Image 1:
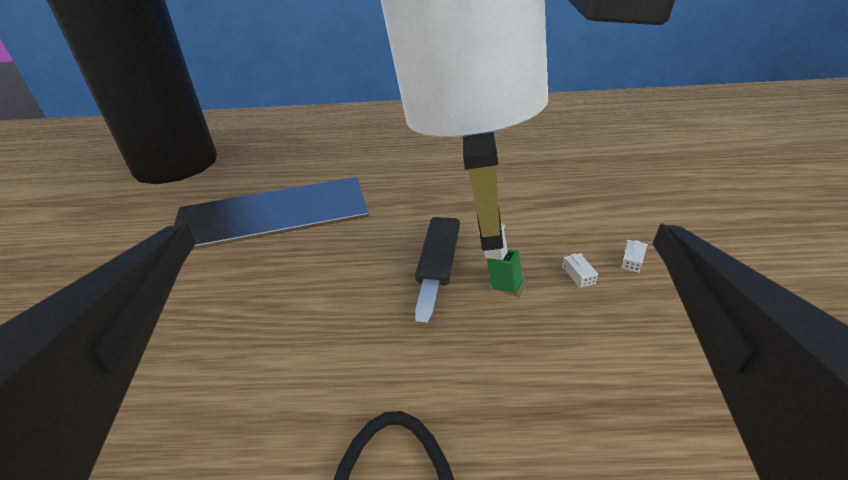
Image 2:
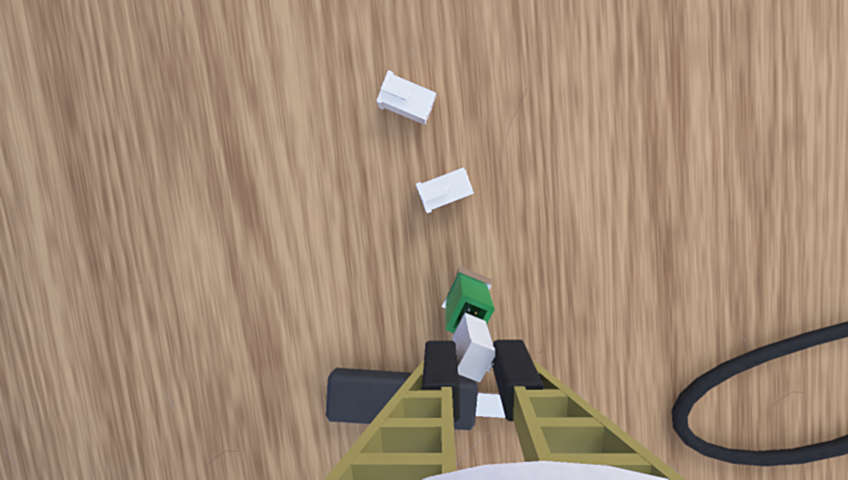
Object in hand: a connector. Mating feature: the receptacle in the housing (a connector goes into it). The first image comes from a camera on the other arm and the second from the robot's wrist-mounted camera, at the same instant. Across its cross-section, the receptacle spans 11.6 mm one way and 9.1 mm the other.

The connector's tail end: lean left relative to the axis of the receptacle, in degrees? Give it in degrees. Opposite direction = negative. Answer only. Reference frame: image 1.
1
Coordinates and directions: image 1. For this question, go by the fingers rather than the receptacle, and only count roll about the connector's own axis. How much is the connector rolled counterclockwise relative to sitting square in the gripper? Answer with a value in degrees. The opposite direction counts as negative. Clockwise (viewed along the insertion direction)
-26
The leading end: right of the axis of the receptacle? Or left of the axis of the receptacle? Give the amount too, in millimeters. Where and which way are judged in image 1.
left, 4 mm
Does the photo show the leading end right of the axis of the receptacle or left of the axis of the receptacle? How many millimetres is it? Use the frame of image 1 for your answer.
left, 4 mm
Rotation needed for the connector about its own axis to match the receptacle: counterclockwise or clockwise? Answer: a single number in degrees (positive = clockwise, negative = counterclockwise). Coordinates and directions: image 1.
-1
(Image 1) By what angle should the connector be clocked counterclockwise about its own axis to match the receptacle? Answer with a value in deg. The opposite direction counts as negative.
1
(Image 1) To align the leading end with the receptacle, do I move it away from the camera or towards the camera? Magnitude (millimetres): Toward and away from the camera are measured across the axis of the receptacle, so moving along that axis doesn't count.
towards, 1 mm
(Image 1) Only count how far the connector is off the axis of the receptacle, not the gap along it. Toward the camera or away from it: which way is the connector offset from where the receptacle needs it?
Away
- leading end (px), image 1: (496, 254)
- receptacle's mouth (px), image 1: (502, 255)
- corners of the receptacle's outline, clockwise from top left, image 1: (496, 250), (514, 252), (509, 261), (491, 258)
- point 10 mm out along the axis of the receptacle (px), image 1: (500, 241)
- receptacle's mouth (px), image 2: (469, 319)
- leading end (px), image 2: (468, 328)
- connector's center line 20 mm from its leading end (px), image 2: (475, 361)
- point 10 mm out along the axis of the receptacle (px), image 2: (472, 332)
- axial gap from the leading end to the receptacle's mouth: 1 mm
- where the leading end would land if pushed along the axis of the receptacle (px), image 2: (468, 327)
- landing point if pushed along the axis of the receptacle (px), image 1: (496, 255)
